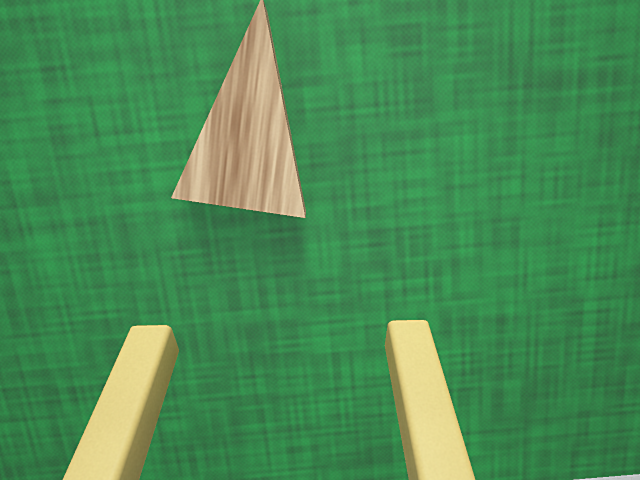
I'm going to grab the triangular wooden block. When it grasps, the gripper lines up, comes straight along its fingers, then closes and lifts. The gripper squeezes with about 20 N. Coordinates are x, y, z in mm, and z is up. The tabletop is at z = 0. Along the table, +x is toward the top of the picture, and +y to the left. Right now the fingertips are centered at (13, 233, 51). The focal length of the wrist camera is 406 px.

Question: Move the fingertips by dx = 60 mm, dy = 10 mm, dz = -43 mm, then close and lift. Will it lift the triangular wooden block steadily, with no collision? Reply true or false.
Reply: true
